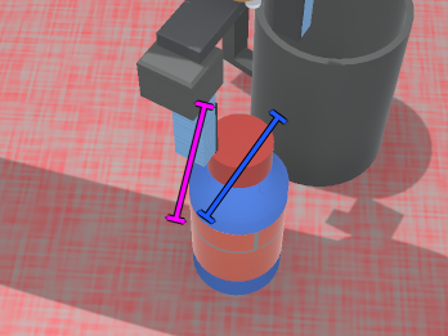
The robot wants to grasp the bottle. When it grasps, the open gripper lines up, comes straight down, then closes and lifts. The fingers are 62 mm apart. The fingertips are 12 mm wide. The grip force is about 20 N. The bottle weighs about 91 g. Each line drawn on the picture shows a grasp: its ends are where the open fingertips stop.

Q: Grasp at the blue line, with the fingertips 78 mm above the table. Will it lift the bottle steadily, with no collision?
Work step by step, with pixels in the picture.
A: Open fingertips: (206, 216) and (278, 116)
Way in: clear.
The fingers overlap it by 20 mm from their tips.
Width at the pads: 31 mm
Once gripped, the pads press on it about 30° from head-on.
Weight: about 91 g
Center of mass: (237, 211), 1 mm horizontally from the middle of where it's gripped
The pads can hold that.
Answer: Yes
